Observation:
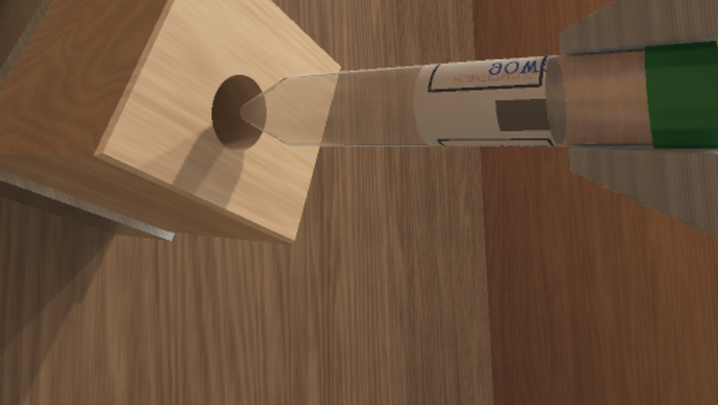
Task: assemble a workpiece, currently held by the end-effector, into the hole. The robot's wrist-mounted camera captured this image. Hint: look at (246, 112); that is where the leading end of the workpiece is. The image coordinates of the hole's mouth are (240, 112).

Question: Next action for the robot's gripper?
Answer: It's lined up and straight, so guide it straight in.

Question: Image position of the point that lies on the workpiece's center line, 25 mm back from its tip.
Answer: (322, 109)

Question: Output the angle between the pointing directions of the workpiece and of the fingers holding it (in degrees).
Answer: 11.8

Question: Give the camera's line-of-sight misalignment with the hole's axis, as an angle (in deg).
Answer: 46.0

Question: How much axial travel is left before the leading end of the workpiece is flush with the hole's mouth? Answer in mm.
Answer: 1.5 mm

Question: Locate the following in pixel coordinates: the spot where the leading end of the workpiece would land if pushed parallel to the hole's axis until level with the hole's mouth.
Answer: (241, 112)

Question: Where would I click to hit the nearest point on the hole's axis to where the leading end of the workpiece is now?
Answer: (244, 112)
